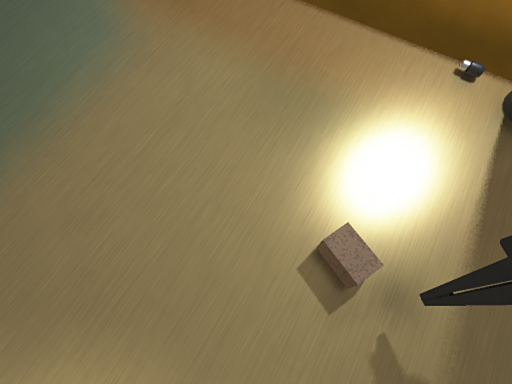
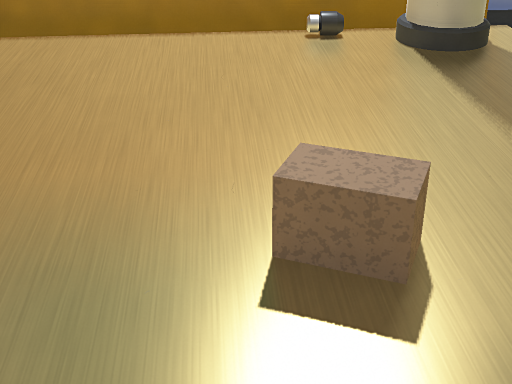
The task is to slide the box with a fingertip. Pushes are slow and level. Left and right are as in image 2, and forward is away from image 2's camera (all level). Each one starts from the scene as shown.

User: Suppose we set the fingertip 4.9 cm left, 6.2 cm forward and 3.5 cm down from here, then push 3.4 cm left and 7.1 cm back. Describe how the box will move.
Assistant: It slides, and turns clockwise by about 40° (seen from above).

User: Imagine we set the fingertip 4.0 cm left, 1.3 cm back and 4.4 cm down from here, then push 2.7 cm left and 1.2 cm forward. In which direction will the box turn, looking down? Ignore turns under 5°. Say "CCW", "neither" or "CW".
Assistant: neither

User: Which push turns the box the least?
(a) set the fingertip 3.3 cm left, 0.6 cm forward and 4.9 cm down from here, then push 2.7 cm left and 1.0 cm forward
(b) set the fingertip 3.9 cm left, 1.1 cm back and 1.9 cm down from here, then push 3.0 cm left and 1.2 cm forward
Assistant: (b)
